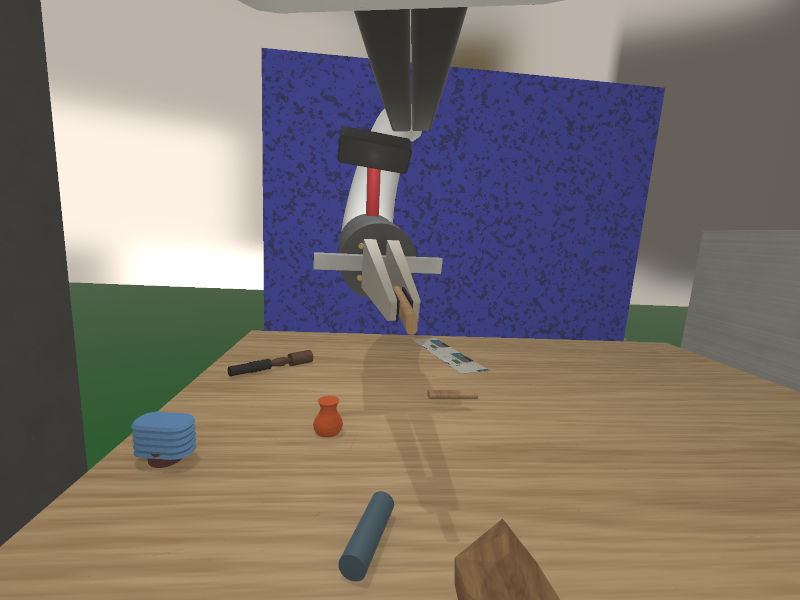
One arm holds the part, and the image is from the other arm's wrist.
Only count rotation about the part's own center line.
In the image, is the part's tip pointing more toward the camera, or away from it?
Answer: toward
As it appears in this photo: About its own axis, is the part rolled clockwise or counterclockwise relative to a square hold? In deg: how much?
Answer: 4° counterclockwise
